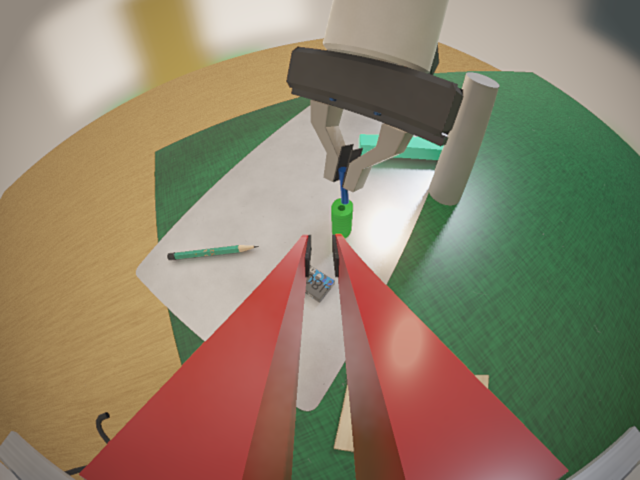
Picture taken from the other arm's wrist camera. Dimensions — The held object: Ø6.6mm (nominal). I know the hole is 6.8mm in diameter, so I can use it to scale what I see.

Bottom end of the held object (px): (345, 201)
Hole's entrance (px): (341, 207)
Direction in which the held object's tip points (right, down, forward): [0.11, 0.61, 0.79]
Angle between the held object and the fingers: 23.2°
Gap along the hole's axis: 6.4 mm
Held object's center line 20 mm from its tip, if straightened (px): (345, 183)
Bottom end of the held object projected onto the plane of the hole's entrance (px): (345, 207)
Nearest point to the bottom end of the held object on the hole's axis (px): (341, 202)
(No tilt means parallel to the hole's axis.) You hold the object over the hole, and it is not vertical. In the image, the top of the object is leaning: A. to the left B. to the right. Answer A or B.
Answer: A
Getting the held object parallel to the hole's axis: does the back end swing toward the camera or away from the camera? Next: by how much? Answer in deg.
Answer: 2.6° toward
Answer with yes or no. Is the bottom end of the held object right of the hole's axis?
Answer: Yes
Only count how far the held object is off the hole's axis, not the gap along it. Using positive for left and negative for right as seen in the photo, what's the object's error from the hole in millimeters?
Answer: -2.8 mm
